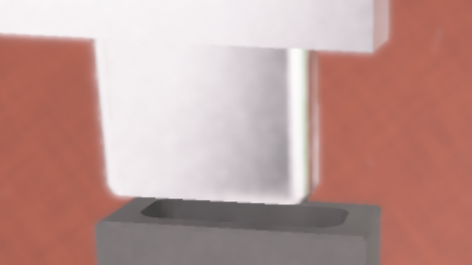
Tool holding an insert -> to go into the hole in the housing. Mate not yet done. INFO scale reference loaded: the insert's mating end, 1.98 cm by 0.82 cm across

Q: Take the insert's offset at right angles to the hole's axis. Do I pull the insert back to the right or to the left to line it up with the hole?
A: right
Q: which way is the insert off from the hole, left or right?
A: left
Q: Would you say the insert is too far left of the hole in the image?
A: Yes
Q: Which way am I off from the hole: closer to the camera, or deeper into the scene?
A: Closer to the camera.
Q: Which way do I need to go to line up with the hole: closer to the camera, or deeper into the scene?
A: Deeper into the scene.
